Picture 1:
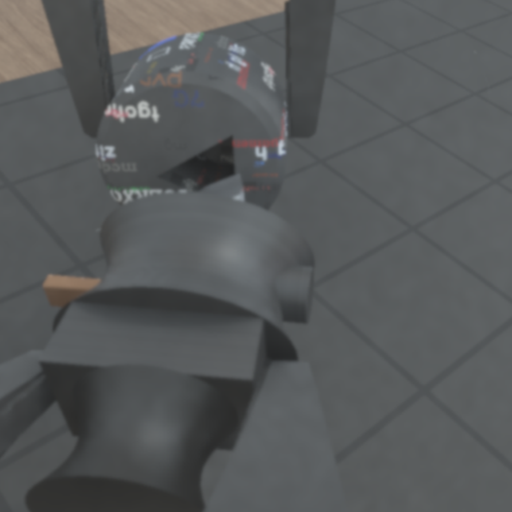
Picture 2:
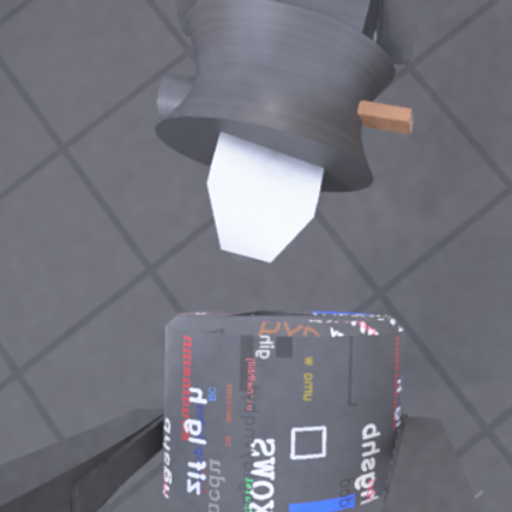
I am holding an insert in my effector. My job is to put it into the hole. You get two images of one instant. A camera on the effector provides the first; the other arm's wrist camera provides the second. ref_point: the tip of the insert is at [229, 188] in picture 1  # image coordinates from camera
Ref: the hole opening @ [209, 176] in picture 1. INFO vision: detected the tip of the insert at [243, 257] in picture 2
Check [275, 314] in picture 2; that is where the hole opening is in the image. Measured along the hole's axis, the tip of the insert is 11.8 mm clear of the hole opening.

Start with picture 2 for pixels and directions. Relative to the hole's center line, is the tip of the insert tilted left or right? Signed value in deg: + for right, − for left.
-11

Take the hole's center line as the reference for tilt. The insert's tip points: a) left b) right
a

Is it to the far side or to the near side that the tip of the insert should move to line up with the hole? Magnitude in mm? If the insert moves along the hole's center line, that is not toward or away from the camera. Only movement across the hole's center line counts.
Far side, 0.8 mm

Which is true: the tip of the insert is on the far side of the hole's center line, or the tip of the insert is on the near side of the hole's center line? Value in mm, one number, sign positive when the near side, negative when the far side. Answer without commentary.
+0.8

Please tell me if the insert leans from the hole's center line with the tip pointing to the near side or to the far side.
Near side

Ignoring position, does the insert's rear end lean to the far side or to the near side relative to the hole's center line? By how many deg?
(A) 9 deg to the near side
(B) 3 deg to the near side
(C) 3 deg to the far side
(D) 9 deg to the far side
D
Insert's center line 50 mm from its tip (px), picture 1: [173, 358]
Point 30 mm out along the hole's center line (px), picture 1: [194, 239]
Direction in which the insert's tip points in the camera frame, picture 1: [0.07, -0.68, 0.73]
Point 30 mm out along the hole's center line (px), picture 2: [278, 174]
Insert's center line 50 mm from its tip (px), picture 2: [294, 43]
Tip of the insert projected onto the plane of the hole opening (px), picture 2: [242, 313]
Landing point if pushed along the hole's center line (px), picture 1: [233, 166]
